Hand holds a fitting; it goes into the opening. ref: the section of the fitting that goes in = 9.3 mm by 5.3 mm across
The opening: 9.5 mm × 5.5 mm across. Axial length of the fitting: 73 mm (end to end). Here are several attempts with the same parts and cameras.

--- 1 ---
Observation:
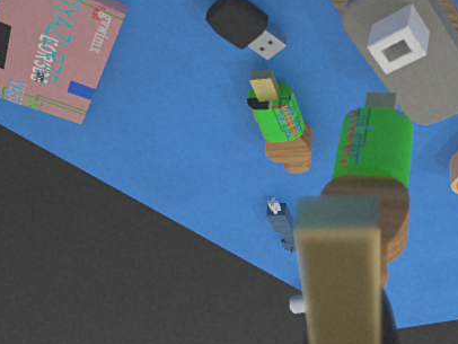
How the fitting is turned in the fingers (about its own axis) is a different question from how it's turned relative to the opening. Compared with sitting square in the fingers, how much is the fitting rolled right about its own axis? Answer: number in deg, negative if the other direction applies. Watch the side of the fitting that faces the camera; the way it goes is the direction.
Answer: 0.2
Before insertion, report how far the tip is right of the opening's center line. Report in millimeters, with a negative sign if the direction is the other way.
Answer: -1
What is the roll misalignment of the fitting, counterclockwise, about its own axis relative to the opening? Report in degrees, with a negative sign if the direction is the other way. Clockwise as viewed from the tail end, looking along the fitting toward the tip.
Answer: -32.7
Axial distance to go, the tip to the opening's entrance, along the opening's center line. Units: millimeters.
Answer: 30 mm

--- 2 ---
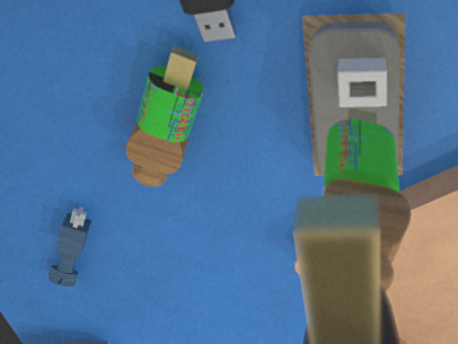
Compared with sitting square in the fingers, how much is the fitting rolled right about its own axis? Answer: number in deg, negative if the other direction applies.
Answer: 15.5
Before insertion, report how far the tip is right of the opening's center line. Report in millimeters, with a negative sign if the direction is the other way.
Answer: 0
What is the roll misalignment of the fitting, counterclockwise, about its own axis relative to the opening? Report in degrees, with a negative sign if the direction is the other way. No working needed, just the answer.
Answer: -15.5
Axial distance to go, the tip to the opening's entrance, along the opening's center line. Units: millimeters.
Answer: 18 mm

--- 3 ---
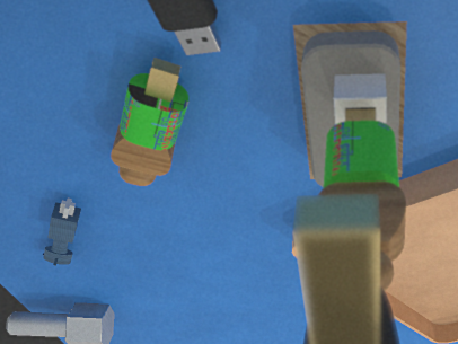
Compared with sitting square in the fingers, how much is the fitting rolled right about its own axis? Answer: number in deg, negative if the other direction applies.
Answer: 0.0
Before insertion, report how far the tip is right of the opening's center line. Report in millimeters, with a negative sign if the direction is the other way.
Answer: 0
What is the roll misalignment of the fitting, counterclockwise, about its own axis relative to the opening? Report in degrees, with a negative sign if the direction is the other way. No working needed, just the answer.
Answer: 0.0
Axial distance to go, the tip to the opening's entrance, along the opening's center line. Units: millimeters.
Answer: 0 mm

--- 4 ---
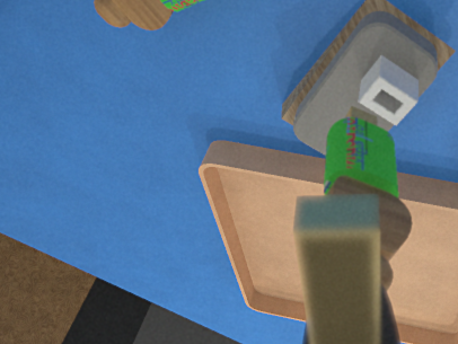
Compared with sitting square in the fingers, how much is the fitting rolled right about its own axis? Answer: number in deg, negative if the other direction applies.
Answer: 28.7
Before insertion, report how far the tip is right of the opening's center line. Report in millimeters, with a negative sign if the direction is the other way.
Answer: -9
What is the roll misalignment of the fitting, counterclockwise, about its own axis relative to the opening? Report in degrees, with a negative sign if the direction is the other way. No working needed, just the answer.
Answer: 7.3
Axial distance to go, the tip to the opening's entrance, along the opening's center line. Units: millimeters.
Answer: 18 mm
